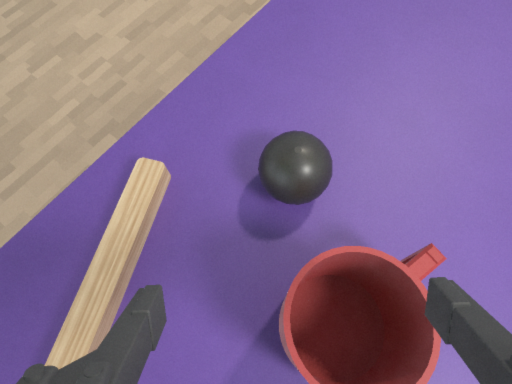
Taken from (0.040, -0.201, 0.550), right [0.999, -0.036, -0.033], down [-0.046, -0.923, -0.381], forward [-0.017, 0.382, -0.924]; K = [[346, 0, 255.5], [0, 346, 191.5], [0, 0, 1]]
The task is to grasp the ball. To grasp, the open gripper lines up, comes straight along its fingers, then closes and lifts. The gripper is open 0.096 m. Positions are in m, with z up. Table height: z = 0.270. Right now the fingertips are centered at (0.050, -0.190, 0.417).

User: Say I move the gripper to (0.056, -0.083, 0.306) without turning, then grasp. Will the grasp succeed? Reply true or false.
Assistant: true

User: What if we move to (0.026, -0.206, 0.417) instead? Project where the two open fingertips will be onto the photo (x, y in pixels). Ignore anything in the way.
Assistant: (94, 353) and (367, 347)

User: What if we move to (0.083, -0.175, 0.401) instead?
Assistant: (254, 267) and (481, 261)

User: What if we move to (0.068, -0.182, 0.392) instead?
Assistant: (221, 289) and (439, 283)

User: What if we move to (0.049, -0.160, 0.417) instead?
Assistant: (167, 225) and (407, 218)

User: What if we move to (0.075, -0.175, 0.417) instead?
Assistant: (230, 261) and (482, 254)

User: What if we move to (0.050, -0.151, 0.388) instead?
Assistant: (186, 226) and (382, 220)

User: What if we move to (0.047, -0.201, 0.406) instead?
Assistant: (163, 334) and (411, 329)
